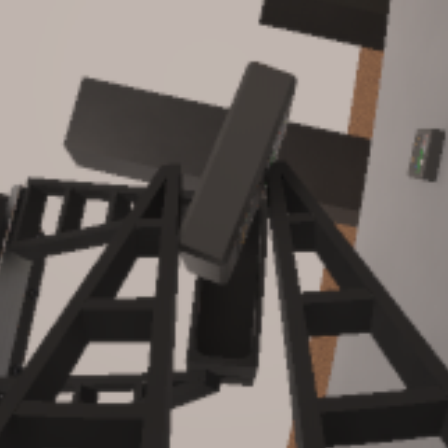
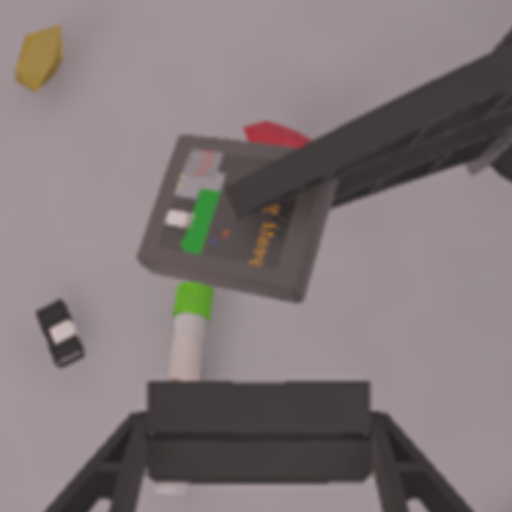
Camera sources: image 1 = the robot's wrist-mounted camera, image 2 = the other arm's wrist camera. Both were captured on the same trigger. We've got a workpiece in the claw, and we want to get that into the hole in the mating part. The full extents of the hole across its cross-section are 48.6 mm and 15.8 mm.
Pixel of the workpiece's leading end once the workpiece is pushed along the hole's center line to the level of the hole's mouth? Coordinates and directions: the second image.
(215, 385)
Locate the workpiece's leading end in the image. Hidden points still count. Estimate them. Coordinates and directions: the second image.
(216, 282)
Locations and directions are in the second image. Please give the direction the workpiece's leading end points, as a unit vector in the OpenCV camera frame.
[-0.28, 0.95, -0.12]
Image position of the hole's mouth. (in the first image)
(230, 276)
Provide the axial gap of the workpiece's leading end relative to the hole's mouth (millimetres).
26.1 mm
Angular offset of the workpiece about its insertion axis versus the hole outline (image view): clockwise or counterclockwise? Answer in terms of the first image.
clockwise
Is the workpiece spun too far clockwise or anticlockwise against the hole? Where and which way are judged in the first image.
clockwise
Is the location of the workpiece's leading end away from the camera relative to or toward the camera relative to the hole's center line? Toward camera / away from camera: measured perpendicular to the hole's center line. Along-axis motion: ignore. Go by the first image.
away
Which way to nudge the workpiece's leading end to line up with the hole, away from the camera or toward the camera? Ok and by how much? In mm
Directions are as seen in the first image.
toward, 10.6 mm
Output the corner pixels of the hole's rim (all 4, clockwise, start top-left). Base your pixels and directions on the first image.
(211, 199), (263, 203), (251, 360), (193, 354)
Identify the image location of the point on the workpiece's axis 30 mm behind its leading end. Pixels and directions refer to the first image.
(237, 168)
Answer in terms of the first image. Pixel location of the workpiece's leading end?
(236, 199)
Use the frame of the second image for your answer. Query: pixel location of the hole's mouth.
(258, 385)
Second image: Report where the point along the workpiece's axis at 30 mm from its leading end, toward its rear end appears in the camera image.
(249, 177)
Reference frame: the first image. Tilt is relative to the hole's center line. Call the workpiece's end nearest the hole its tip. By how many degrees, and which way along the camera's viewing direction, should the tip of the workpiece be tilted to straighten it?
16° toward the camera
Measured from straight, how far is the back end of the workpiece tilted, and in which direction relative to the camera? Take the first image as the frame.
16°, toward the camera
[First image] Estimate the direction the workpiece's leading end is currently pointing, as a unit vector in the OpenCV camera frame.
[0.03, 0.37, 0.93]
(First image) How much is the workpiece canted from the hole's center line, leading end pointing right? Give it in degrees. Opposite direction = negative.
1
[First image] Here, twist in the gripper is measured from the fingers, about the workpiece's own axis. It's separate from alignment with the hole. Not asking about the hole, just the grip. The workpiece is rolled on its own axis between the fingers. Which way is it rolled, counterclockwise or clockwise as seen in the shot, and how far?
Clockwise, 23°
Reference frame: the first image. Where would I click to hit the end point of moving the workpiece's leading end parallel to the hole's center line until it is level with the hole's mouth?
(232, 242)
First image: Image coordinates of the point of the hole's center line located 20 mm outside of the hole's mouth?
(234, 246)
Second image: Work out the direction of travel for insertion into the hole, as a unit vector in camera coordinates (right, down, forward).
[0.00, 0.99, -0.14]
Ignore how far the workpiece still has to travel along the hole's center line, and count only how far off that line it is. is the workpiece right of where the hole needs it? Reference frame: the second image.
no
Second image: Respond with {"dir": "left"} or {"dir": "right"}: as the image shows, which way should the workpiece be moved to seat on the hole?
{"dir": "right"}
